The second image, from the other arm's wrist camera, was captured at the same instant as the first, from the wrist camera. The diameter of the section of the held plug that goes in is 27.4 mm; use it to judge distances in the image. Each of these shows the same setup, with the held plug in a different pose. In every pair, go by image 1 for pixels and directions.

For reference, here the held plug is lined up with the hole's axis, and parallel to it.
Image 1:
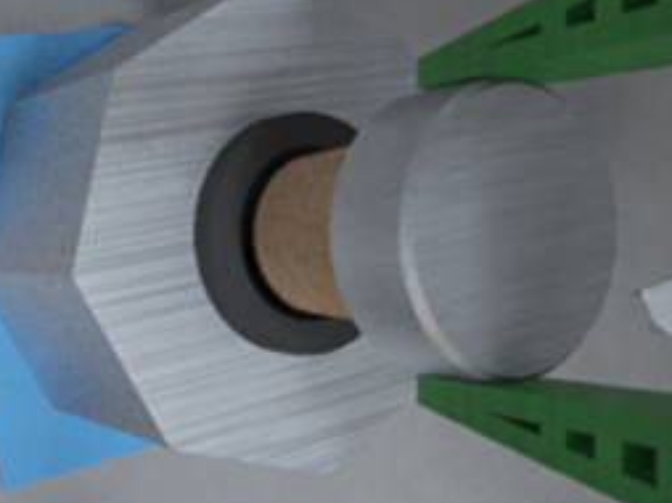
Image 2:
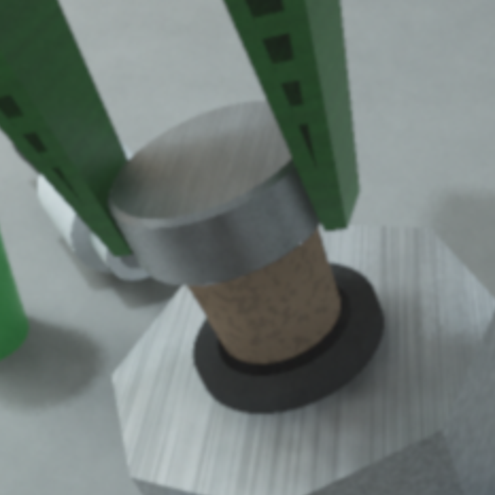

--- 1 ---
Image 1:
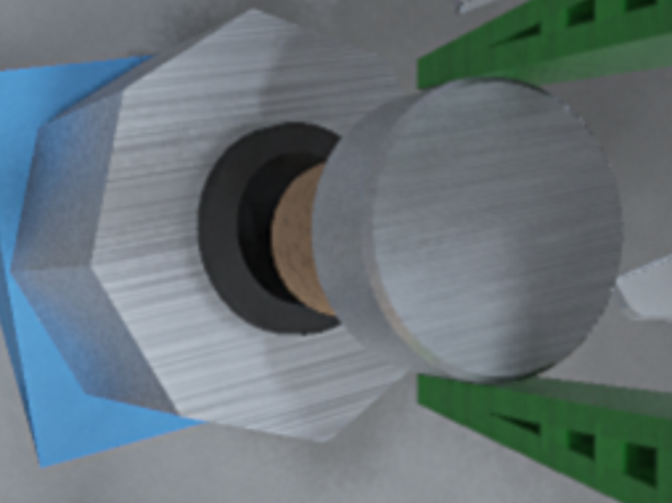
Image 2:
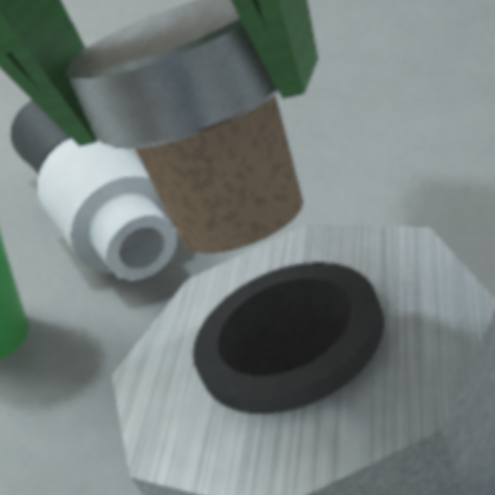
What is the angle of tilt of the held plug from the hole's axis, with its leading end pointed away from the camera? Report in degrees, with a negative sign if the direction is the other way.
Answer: 7.2
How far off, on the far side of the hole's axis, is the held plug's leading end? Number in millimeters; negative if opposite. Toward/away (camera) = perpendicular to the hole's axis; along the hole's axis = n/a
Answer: -8
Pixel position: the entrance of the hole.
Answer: [302, 228]
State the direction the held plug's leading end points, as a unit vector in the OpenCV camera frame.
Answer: [-0.28, 0.02, 0.96]
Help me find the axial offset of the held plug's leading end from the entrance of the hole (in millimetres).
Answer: 21 mm

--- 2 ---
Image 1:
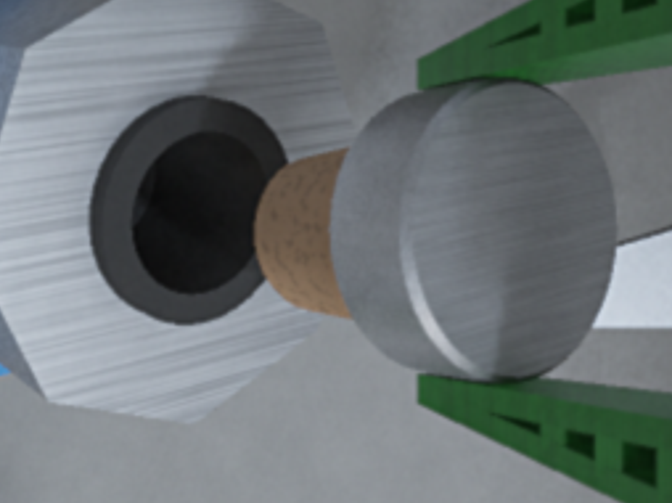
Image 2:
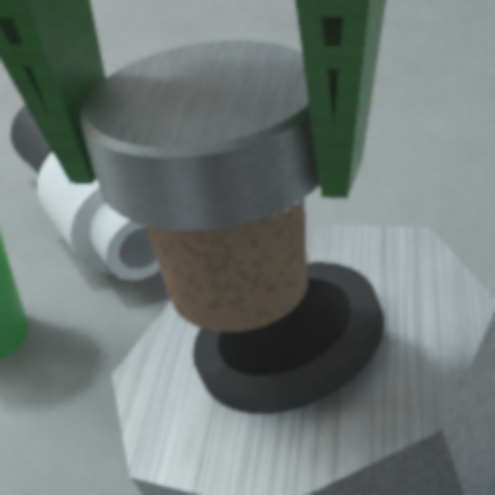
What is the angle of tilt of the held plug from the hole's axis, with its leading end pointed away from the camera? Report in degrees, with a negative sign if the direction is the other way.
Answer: 5.6
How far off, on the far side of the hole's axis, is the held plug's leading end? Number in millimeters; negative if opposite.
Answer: 9
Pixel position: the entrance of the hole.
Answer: [202, 214]
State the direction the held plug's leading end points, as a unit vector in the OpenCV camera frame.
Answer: [-0.46, 0.00, 0.89]
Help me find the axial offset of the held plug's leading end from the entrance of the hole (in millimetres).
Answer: 18 mm

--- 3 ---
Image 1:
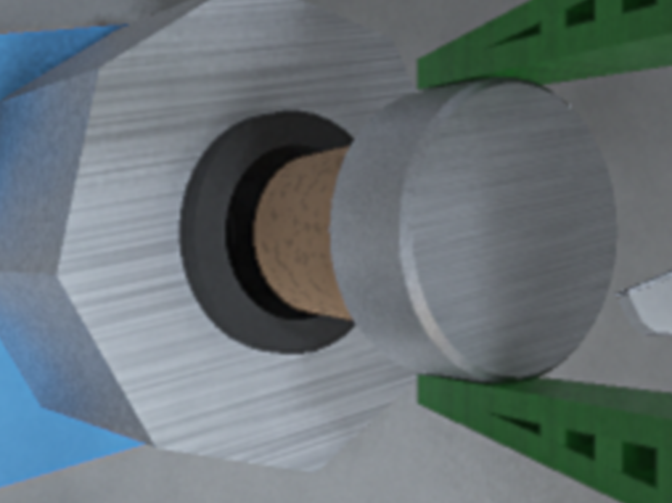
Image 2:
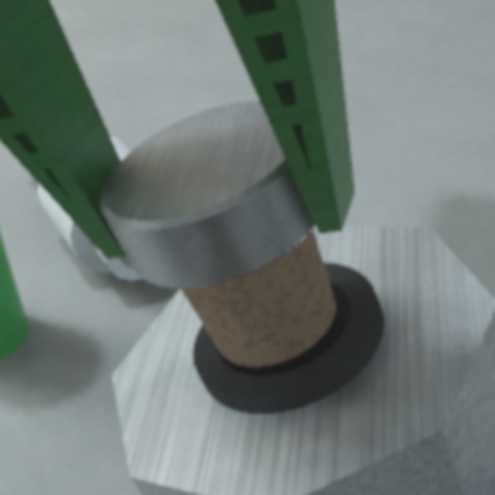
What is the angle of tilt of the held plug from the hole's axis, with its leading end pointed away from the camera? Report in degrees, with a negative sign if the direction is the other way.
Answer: 0.0
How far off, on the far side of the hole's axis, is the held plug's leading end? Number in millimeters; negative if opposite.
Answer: 2
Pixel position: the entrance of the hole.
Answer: [298, 232]
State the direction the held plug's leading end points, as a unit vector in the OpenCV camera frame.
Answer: [-0.46, 0.00, 0.89]
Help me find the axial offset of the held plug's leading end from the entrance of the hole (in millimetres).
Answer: 3 mm

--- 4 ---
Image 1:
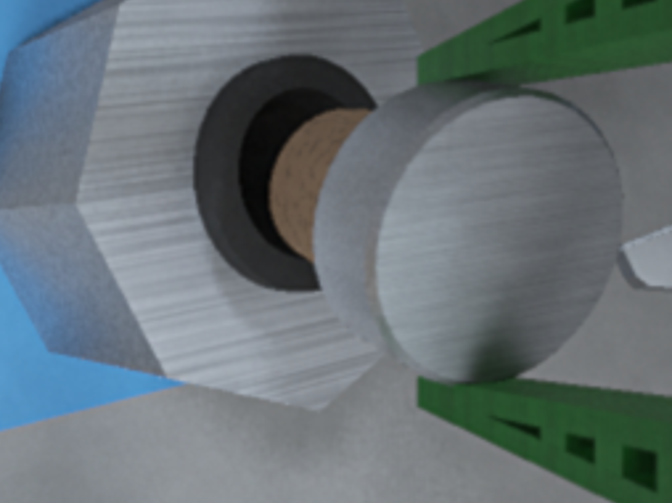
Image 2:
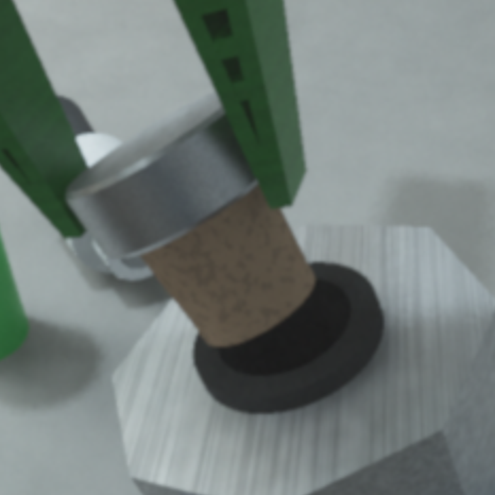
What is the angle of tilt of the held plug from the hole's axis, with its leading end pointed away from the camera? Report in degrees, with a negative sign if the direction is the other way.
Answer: 11.2
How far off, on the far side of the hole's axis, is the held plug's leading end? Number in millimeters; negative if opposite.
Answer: 1
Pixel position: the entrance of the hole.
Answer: [307, 173]
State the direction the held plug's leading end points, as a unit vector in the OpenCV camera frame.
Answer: [-0.30, -0.24, 0.92]
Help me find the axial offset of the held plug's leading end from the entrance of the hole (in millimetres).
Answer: 6 mm
